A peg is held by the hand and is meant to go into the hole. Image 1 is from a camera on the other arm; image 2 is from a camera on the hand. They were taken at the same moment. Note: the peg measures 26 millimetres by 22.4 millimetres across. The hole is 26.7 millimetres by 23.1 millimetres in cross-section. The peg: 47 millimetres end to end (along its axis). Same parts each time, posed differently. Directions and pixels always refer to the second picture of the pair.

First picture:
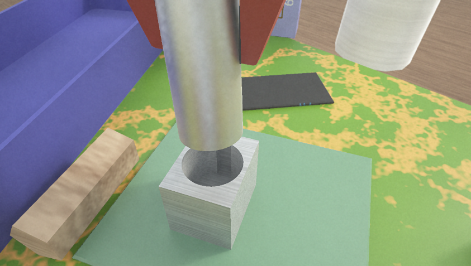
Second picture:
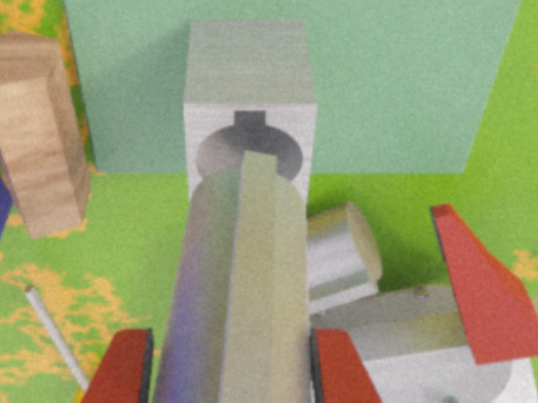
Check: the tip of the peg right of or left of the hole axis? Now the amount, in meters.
0.001 m left
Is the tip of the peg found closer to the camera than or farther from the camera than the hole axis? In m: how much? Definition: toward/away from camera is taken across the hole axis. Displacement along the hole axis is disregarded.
0.002 m closer
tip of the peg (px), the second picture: (247, 210)

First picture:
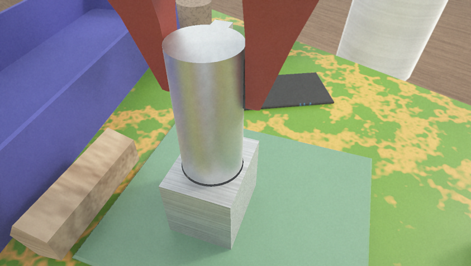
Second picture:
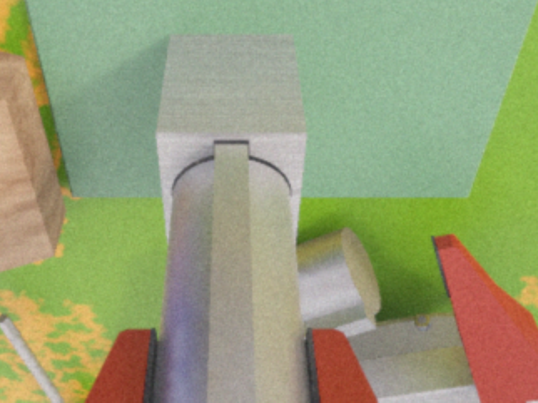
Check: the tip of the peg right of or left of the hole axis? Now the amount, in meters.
0.000 m
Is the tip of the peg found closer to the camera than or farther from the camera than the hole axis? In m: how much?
0.000 m
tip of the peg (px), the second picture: (231, 197)

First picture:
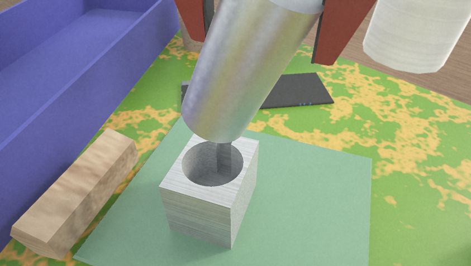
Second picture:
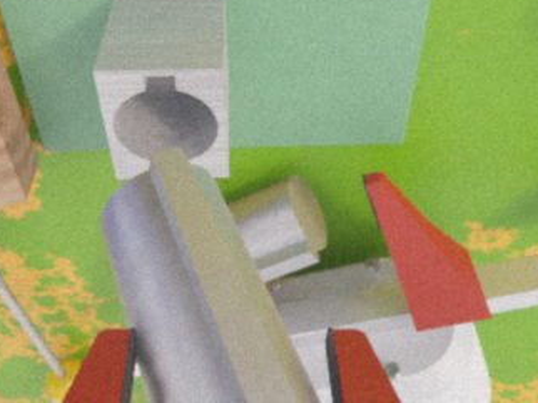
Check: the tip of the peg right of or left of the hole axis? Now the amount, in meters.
0.001 m right
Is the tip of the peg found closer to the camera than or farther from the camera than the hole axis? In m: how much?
0.002 m closer
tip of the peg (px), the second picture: (160, 206)

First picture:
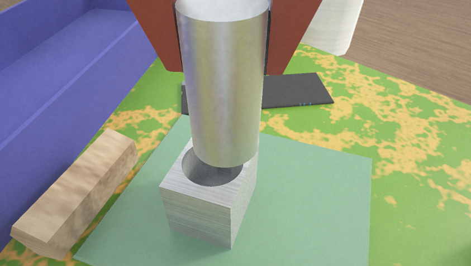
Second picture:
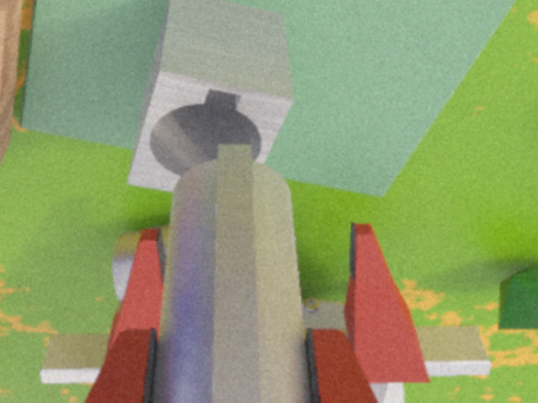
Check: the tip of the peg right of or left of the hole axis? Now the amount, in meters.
0.005 m right
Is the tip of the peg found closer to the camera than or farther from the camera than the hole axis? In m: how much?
0.002 m farther
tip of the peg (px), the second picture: (231, 197)
